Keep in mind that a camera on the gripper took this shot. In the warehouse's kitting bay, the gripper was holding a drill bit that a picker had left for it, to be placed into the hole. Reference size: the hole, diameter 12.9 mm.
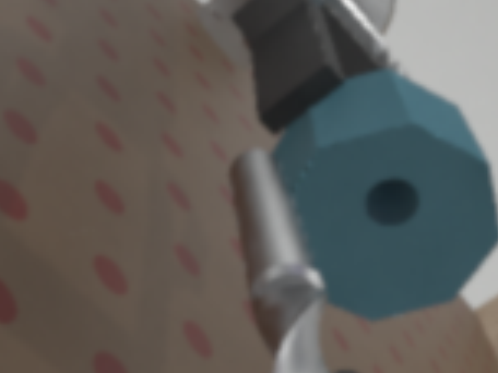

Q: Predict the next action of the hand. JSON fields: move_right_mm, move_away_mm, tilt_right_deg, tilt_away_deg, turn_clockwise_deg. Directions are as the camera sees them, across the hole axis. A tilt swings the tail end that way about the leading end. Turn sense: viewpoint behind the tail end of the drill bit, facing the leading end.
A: {"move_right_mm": 28.0, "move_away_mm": 20.1, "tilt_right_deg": -6, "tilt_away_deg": 6, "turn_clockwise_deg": 0}
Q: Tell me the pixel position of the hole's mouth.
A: (392, 202)
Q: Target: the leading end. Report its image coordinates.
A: (255, 172)
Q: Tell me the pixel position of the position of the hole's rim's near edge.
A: (389, 178)
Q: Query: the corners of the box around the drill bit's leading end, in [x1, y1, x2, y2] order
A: [233, 152, 277, 192]
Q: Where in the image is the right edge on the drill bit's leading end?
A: (276, 168)
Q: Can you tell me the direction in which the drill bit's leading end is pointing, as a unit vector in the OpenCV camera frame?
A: [0.00, -0.54, 0.84]
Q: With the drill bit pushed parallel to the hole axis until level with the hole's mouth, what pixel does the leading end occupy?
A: (254, 146)
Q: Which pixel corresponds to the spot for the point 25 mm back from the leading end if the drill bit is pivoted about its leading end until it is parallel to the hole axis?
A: (257, 241)
